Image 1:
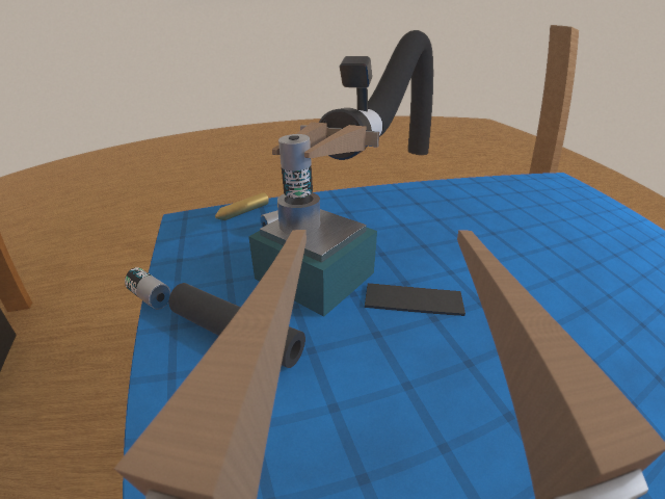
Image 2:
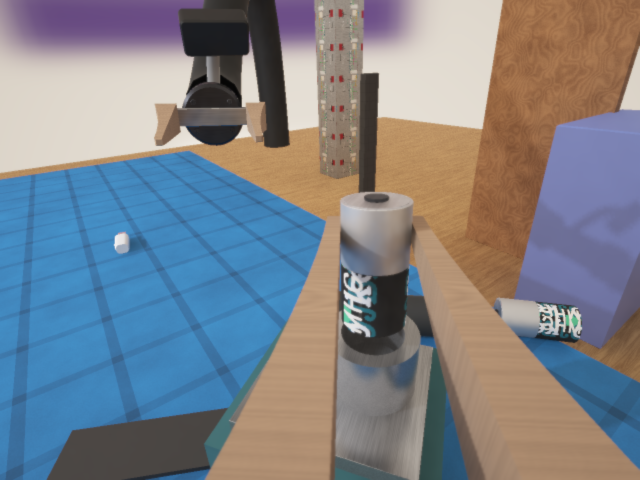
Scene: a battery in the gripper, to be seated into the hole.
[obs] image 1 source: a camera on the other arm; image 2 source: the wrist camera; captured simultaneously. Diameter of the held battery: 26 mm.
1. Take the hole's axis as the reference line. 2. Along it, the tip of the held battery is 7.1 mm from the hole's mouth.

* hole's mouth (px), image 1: (298, 198)
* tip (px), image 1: (298, 191)
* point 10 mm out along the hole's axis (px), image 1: (298, 188)
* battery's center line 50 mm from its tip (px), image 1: (294, 138)
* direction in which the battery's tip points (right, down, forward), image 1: [0.03, 0.80, 0.60]
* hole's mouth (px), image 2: (372, 332)
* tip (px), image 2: (373, 318)
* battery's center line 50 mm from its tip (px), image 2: (376, 199)
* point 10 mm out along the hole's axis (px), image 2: (373, 312)
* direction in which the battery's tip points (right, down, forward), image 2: [0.03, 0.94, 0.35]
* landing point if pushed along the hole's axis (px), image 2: (372, 332)
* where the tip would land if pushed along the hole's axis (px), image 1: (298, 198)
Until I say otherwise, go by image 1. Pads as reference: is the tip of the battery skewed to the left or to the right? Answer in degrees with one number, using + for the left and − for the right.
+0.3
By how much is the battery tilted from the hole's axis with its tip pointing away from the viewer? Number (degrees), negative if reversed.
+4.7
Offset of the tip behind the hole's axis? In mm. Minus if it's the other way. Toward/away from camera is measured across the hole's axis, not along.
+0.1
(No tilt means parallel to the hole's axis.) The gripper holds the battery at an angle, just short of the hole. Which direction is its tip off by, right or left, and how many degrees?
Right, 2.3 degrees
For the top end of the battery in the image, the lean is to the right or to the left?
left
